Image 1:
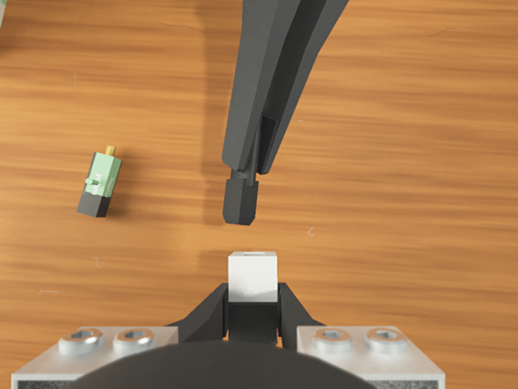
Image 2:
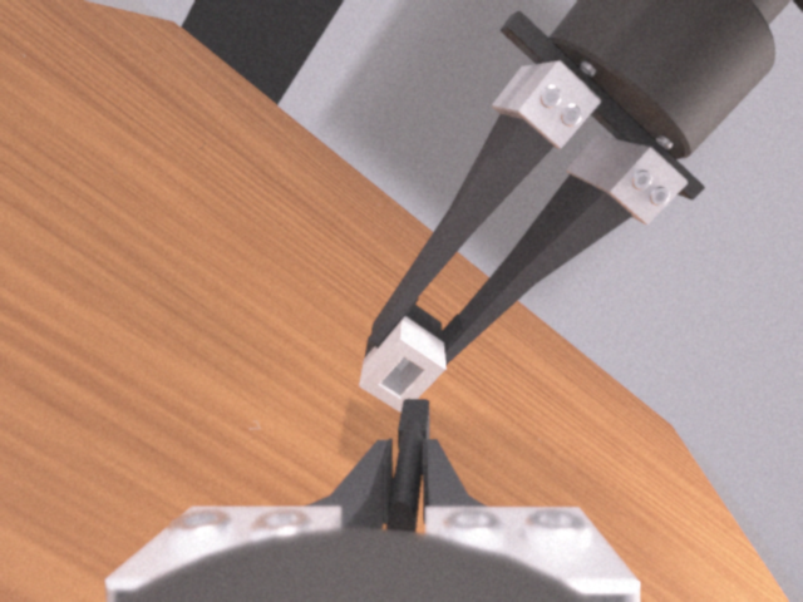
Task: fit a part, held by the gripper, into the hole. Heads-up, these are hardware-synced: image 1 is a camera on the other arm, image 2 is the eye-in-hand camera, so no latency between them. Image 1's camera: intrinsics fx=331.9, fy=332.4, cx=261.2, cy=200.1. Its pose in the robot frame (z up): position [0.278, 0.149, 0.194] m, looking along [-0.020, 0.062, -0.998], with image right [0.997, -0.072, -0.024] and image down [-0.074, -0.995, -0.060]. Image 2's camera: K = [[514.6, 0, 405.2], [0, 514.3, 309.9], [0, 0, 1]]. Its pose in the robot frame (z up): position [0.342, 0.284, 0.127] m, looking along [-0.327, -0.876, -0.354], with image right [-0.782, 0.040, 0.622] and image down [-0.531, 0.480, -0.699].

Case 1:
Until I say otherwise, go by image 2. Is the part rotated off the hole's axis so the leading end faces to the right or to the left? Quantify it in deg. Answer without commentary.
Right, 5°
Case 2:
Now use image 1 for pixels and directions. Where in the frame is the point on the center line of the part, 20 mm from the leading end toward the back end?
(242, 180)
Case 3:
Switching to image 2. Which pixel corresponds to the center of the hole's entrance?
(402, 377)
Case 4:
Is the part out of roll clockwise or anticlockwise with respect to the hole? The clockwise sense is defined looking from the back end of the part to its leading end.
Anticlockwise
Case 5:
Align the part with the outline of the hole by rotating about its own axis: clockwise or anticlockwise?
Clockwise
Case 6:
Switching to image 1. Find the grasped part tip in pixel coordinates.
(237, 224)
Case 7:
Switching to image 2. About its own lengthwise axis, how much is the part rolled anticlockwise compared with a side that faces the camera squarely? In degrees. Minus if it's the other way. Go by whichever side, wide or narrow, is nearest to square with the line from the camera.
8
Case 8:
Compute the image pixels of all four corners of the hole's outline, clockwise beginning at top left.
(404, 357), (424, 371), (400, 397), (379, 384)
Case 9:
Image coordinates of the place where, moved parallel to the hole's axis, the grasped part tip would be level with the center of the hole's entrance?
(417, 388)
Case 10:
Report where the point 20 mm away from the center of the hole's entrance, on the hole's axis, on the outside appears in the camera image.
(400, 413)
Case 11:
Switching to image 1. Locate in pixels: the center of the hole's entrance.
(253, 253)
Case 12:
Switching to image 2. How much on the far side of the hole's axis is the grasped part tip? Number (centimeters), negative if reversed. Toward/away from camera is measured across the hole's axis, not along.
0.45
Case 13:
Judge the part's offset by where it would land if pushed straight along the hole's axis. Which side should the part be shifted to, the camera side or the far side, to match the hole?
The camera side, 4.5 mm.
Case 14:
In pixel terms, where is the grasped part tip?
(417, 411)
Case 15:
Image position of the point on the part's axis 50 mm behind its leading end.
(401, 525)
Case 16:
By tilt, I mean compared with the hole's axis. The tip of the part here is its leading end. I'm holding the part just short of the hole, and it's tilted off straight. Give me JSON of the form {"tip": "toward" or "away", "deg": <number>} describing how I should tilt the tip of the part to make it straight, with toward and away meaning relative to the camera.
{"tip": "toward", "deg": 4}
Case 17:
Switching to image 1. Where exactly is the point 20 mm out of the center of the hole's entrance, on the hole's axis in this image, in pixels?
(253, 209)
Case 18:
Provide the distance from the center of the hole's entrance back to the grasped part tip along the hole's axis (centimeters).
1.31 cm
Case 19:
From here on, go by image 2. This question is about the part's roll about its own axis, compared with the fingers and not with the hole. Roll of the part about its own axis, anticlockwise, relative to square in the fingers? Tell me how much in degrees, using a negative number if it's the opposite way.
0
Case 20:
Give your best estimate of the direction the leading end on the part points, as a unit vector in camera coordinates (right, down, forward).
[0.10, -0.38, 0.92]
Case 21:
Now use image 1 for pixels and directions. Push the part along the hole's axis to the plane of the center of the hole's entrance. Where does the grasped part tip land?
(237, 253)
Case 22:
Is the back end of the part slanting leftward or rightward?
It slants rightward.
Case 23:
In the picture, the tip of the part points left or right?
left
